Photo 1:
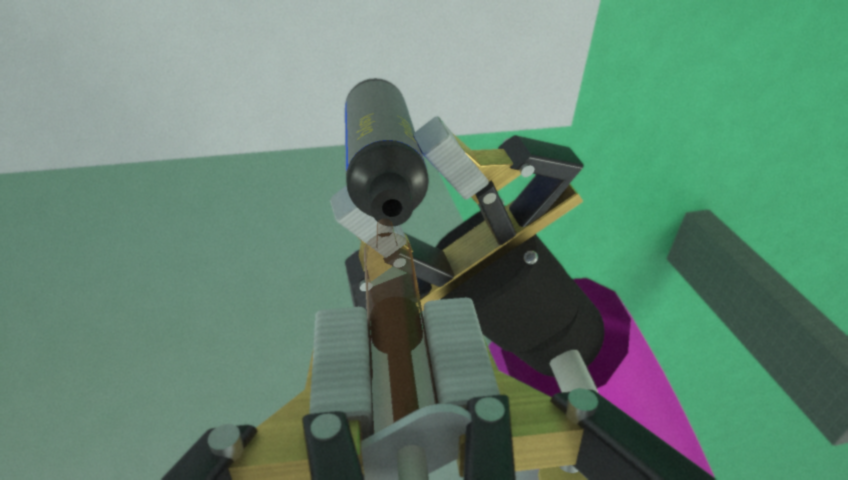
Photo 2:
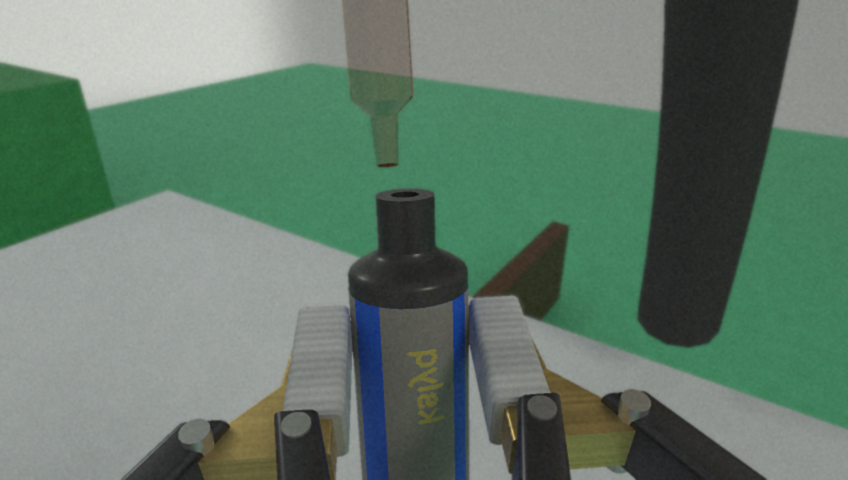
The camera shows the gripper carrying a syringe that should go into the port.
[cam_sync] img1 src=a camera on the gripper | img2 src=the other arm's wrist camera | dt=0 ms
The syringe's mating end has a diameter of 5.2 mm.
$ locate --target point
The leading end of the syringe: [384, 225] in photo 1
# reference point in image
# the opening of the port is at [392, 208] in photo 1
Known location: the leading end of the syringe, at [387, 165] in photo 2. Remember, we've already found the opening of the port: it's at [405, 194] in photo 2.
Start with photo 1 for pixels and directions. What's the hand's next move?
Tilt the syringe's rear end 2.3 degrees closer to the camera, pivoting on its tip. Shift the syringe 2.7 mm right and 1.5 mm closer to the camera. Then guide it straight in.
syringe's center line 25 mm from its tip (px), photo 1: [391, 284]
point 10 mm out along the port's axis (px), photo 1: [395, 226]
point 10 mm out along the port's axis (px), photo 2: [402, 142]
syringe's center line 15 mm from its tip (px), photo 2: [381, 82]
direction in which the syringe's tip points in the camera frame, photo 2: [0.06, 0.95, 0.32]
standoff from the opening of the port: 5.8 mm
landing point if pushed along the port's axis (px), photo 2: [388, 195]
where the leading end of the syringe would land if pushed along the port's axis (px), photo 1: [383, 214]
